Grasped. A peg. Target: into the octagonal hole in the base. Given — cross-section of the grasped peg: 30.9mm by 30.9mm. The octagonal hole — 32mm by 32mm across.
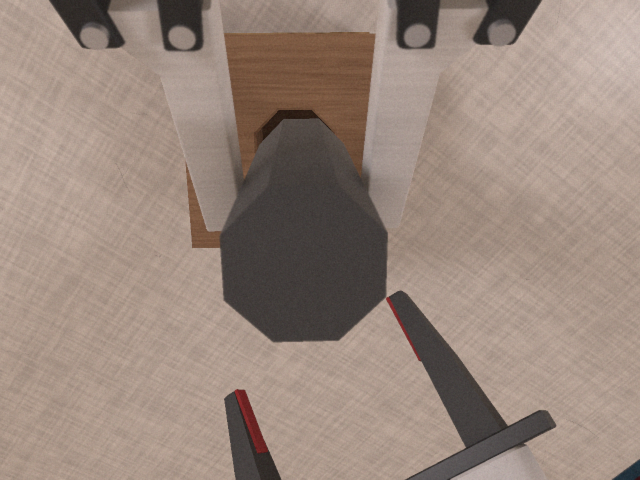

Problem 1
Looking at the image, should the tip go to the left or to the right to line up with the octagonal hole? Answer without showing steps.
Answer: Left
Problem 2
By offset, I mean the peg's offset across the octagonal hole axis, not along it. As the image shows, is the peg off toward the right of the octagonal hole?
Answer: Yes
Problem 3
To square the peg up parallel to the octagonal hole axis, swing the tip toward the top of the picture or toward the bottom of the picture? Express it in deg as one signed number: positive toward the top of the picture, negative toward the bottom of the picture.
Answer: 0
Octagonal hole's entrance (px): (295, 149)
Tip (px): (302, 161)
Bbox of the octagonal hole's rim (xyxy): [256, 110, 334, 187]
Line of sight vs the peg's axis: 10°
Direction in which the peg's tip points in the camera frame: [-0.03, -0.30, 0.95]
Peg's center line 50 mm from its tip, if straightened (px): (302, 190)
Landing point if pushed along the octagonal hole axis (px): (301, 150)
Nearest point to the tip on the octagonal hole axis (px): (295, 160)
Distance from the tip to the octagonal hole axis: 2.5 mm
